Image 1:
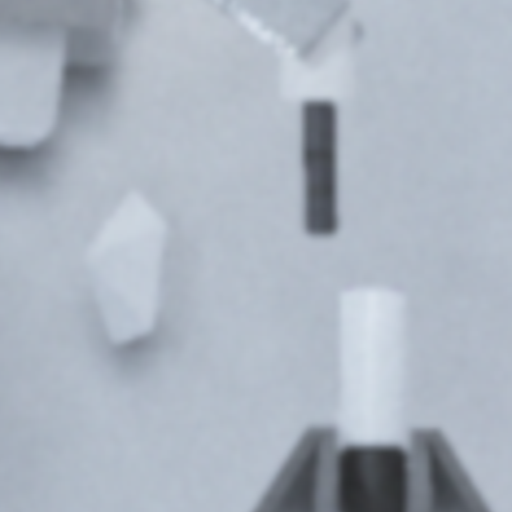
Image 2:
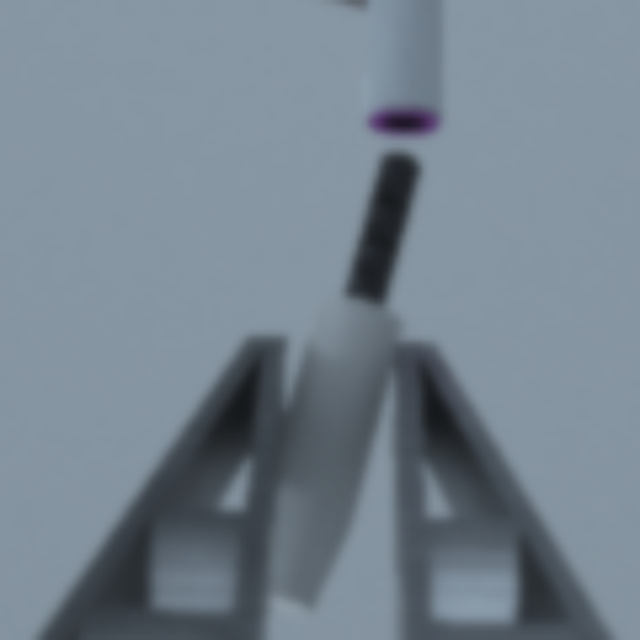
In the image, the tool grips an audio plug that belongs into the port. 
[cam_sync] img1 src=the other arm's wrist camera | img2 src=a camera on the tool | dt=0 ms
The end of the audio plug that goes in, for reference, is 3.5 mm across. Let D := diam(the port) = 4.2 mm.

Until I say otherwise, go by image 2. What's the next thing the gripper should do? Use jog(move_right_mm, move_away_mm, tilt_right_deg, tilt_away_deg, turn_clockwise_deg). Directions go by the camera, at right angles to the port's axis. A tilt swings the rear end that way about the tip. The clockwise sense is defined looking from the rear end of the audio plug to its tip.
jog(0.0, 5.7, 13, 1, 0)
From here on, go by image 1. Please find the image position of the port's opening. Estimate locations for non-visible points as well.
(375, 290)
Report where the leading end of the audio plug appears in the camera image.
(321, 235)
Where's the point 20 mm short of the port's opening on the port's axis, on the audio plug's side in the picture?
(378, 95)
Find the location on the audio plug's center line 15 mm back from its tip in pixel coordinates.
(318, 88)
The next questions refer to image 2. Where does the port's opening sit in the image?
(403, 122)
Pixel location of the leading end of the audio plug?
(403, 157)
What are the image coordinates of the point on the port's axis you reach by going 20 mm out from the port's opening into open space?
(399, 347)
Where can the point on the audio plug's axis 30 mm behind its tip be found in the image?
(308, 508)
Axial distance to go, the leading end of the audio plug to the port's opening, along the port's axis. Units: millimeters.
5.4 mm
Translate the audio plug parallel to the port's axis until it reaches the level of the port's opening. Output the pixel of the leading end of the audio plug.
(404, 97)
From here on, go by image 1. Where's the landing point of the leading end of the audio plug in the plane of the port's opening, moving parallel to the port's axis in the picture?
(320, 289)
